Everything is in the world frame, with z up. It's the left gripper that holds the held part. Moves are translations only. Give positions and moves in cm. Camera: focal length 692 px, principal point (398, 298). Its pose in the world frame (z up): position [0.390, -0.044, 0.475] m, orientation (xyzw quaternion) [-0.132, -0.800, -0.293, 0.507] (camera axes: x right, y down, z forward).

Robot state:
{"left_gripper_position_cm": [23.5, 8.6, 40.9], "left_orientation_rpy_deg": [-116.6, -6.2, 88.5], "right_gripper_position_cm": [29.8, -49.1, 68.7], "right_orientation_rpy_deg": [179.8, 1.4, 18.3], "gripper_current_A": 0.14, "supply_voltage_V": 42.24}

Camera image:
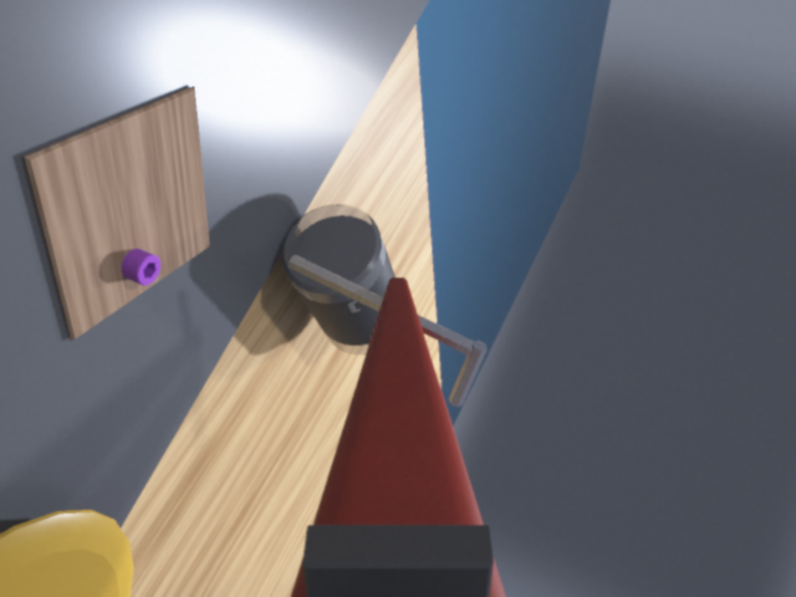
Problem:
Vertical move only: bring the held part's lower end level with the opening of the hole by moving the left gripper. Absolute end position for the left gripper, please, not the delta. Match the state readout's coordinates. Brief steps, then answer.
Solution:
Now at [23.5, 8.6, 40.9]
Move by [0.0, 0.0, -3.9]
x: 23.5 + 0.0 = 23.5
y: 8.6 + 0.0 = 8.6
z: 40.9 - 3.9 = 37.0
Final answer: [23.5, 8.6, 37.0]

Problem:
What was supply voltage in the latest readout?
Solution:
42.24 V
